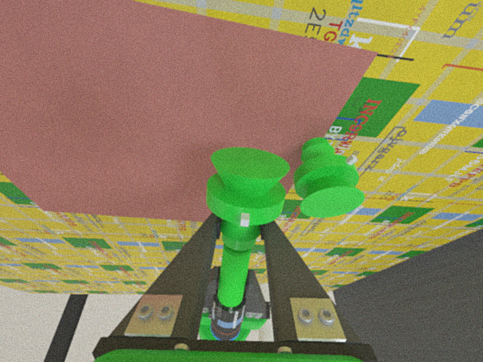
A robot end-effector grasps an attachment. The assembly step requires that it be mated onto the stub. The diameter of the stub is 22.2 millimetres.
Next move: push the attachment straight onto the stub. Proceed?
Yes. It's lined up and straight, so push it straight on.
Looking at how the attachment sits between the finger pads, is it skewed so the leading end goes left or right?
Left
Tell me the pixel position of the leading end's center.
(238, 238)
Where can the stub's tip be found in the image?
(237, 244)
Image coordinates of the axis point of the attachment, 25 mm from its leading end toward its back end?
(242, 210)
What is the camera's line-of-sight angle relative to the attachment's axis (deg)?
49
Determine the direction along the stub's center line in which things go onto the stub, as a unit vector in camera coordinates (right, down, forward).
[-0.12, 0.88, 0.45]
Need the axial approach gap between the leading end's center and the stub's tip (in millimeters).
6
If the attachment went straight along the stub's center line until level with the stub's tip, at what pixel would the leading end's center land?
(237, 244)
